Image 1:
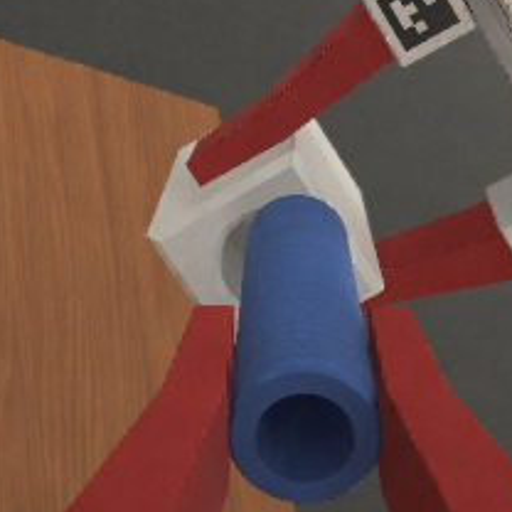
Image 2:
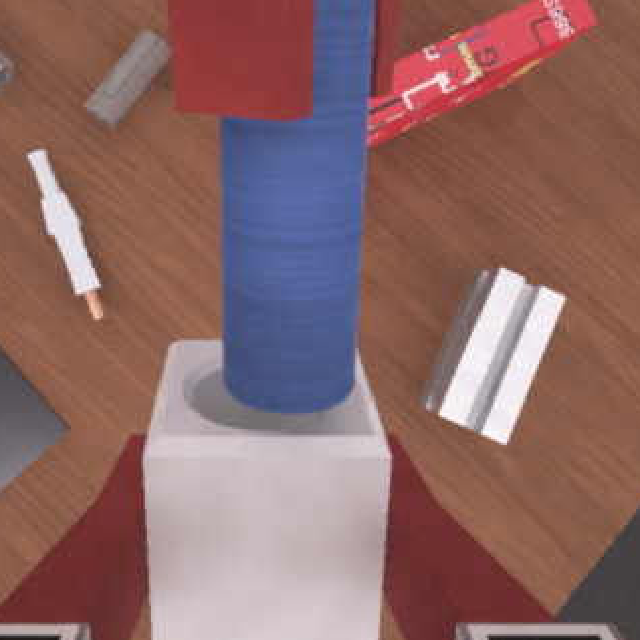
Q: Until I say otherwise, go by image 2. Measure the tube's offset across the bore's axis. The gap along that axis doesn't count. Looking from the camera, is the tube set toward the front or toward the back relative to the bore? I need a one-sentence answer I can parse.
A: It is set toward the front.

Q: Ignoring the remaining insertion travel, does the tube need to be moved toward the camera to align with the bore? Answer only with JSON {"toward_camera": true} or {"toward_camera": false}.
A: {"toward_camera": false}

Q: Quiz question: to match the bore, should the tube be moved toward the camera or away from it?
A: Away from it

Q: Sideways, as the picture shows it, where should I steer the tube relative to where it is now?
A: Further left
